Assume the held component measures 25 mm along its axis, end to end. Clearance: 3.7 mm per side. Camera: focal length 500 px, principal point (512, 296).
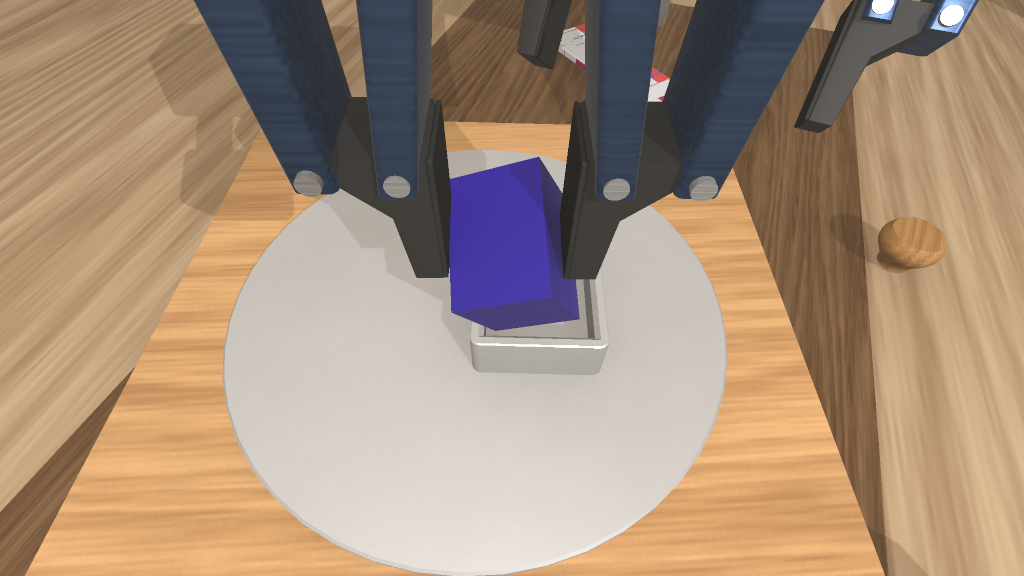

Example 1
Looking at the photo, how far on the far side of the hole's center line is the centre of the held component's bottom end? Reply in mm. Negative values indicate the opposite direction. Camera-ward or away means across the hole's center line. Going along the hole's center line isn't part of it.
-6.4

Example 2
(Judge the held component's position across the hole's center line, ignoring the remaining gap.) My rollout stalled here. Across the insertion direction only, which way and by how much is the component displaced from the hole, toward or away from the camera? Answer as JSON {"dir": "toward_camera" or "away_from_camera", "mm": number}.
{"dir": "toward_camera", "mm": 6.4}

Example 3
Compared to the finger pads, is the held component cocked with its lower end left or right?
Right

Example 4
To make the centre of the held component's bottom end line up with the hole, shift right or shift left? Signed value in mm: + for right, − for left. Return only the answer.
+2.2

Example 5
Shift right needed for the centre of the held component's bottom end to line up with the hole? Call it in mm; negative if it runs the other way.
+2.2

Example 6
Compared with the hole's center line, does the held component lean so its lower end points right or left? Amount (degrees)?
Right, 19.2 degrees

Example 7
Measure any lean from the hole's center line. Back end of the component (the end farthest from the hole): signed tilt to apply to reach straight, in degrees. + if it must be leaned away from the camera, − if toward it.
24.9°

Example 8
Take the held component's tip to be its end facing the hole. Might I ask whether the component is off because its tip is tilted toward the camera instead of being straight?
No

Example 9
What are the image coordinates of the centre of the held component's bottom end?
(531, 266)

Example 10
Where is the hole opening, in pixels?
(538, 276)

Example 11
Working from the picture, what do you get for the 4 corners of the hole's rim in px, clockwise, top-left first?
(490, 227), (585, 229), (595, 335), (483, 332)

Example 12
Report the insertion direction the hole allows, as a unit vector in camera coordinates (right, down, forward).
[-0.02, 0.60, 0.80]

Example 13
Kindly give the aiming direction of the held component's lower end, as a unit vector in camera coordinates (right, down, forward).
[0.35, 0.22, 0.91]

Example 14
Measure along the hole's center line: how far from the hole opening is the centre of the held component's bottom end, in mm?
12.1 mm

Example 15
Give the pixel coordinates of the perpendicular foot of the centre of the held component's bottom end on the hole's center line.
(541, 248)

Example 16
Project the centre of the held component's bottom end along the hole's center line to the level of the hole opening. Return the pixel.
(529, 293)
